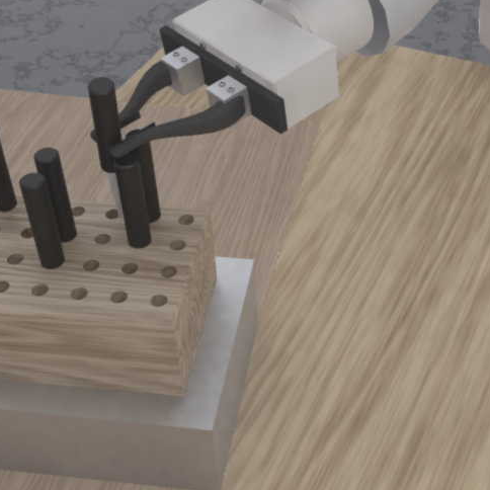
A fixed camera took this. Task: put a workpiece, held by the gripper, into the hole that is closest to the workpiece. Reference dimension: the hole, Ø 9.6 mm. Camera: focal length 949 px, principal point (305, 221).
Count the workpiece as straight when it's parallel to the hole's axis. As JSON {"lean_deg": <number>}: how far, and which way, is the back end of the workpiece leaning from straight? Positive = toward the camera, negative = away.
{"lean_deg": 9}
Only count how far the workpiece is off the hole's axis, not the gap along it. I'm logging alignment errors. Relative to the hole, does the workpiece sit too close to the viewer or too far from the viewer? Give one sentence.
It sits too close to the viewer.
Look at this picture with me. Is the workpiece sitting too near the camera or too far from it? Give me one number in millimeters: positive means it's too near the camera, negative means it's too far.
+6.4 mm
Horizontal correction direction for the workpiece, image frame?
left
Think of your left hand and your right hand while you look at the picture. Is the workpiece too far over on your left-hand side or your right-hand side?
It's too far over on the right-hand side.
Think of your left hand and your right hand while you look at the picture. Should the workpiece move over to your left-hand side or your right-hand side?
It should move over to the left-hand side.
